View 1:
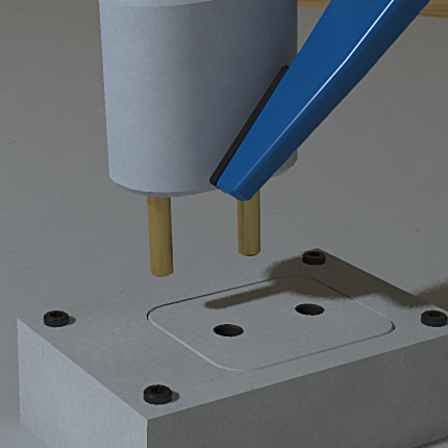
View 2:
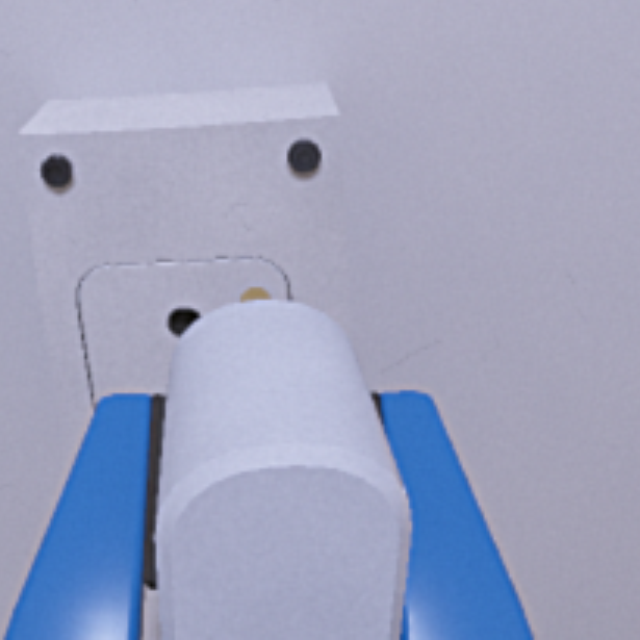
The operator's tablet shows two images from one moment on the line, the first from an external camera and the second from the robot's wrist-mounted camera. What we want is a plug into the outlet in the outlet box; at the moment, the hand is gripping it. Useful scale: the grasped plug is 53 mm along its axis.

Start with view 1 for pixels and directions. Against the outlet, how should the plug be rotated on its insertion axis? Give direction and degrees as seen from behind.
Anticlockwise 4°

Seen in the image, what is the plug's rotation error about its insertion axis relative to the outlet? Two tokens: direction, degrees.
clockwise 4

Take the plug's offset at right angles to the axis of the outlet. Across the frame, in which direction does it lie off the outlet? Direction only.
left

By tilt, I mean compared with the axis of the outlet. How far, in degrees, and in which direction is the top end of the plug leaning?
3° to the left

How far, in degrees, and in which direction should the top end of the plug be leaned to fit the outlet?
3° to the right

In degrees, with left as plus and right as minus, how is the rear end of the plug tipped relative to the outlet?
+3°

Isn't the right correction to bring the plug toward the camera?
Yes

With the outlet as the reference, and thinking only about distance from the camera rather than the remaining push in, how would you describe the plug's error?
Further from the camera than the target

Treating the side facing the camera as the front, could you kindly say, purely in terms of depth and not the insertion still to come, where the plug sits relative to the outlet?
Behind it
